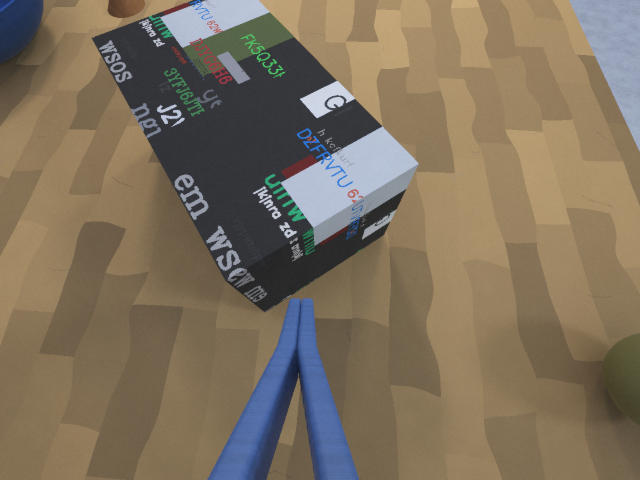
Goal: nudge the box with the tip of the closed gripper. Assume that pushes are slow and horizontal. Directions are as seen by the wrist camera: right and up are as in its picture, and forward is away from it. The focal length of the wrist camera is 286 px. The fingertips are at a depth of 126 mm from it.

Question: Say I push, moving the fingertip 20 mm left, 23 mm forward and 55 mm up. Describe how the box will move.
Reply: It slides along with almost no turn.
